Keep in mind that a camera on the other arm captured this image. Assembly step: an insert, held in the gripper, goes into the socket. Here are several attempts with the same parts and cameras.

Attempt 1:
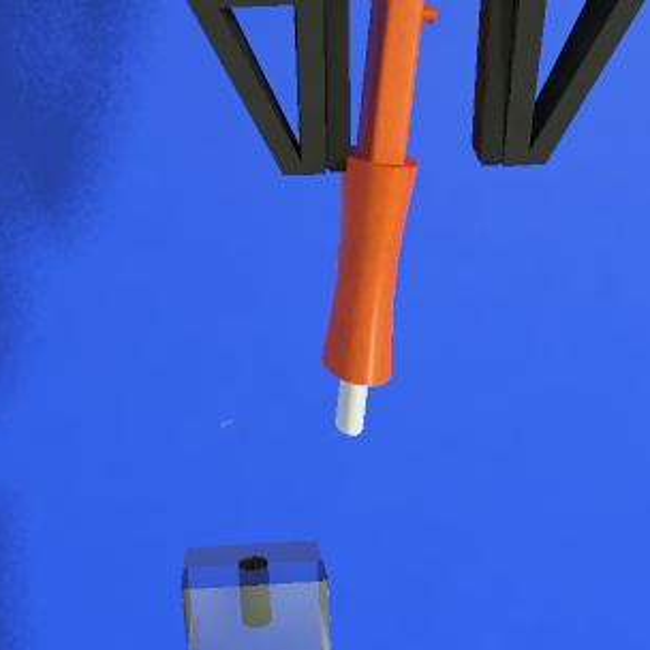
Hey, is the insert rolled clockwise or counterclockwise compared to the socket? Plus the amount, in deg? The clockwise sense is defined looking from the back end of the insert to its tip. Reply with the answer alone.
counterclockwise, 2.1 degrees
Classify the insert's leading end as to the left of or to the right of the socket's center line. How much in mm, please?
right, 8.4 mm
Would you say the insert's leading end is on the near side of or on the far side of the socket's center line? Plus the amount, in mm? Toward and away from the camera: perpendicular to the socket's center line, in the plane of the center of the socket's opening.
far side, 0.4 mm

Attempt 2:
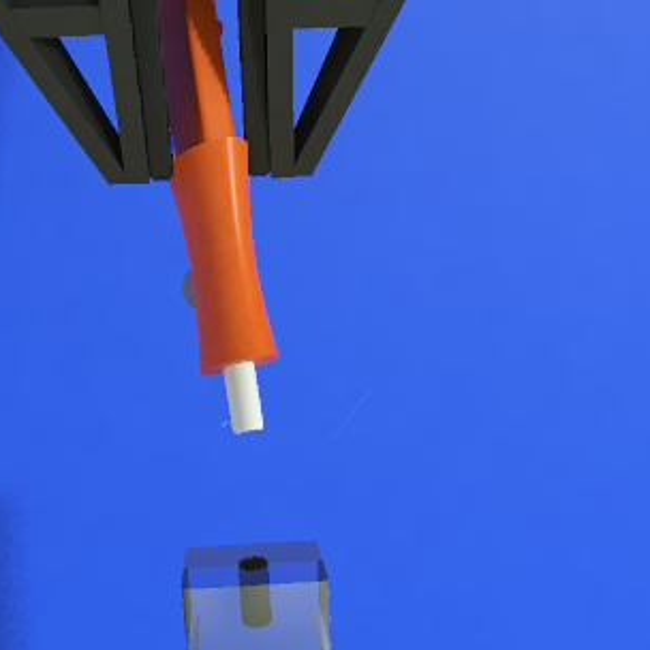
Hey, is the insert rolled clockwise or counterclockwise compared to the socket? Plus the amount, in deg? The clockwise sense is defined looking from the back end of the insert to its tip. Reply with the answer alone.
counterclockwise, 19.2 degrees
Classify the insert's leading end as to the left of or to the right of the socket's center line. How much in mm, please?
right, 0.3 mm
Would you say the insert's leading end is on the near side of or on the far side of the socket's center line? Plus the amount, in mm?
near side, 1.7 mm

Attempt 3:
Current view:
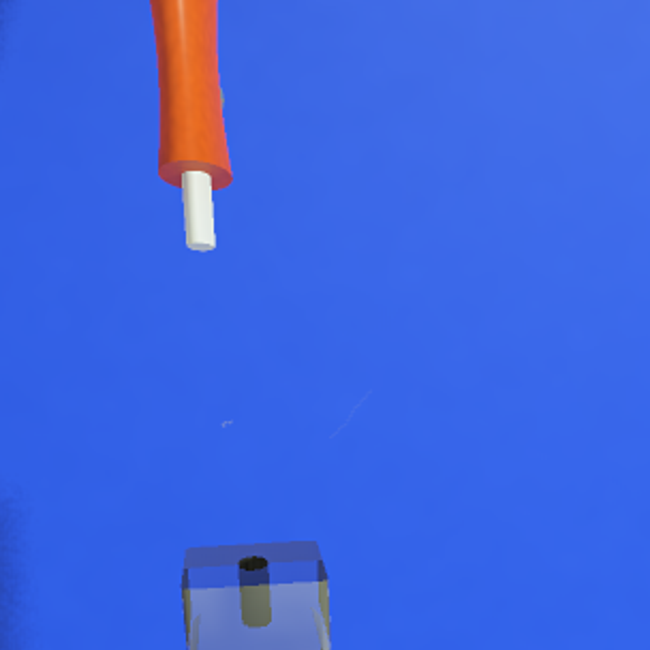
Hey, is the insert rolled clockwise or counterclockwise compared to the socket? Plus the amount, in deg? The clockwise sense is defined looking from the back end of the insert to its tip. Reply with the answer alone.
clockwise, 8.9 degrees
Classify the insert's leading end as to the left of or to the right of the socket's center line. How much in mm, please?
left, 2.3 mm
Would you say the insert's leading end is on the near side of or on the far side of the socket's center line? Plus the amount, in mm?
far side, 2.6 mm

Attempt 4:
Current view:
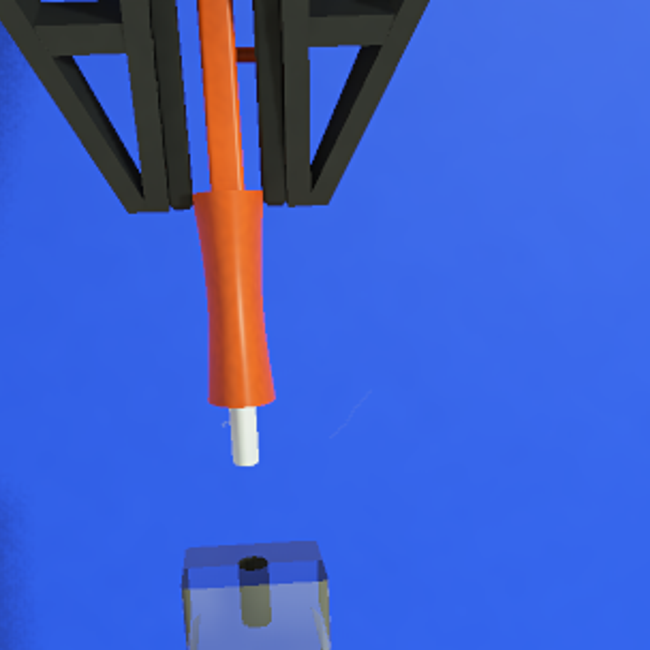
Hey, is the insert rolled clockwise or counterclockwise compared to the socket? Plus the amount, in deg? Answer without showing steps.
0.0 degrees
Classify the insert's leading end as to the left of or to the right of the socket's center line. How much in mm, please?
0.0 mm
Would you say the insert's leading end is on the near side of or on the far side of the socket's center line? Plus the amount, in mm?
0.0 mm
